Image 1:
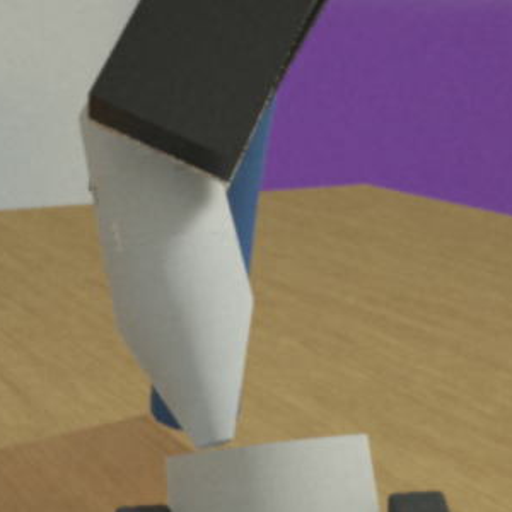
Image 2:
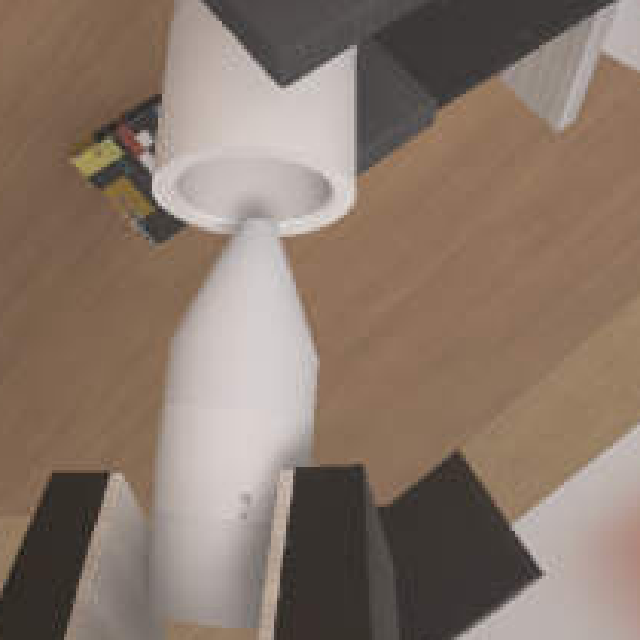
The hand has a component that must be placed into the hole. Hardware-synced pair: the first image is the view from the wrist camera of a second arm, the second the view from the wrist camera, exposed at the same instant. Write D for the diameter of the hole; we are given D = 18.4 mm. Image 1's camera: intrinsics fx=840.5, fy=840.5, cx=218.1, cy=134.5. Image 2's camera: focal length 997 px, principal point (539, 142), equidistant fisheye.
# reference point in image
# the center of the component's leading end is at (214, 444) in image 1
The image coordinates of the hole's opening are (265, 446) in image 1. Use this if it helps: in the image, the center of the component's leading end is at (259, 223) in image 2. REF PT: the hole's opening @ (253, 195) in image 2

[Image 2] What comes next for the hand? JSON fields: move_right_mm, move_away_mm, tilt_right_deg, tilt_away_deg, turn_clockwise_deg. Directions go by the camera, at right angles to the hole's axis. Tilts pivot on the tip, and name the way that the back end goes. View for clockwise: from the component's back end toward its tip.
{"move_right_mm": -0.8, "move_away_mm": -6.0, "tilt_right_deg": 5, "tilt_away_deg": -8, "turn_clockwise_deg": 0}
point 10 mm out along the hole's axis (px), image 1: (255, 361)
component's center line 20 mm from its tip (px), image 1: (179, 287)
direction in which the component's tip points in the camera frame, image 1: [0.23, 0.85, -0.47]
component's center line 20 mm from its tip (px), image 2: (240, 386)
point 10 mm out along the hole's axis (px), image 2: (250, 275)
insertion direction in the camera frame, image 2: [-0.09, -0.87, 0.48]
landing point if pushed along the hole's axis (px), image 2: (259, 216)
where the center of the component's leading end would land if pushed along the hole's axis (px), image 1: (215, 452)
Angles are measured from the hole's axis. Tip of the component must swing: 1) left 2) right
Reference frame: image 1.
1
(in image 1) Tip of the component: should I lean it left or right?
Left.
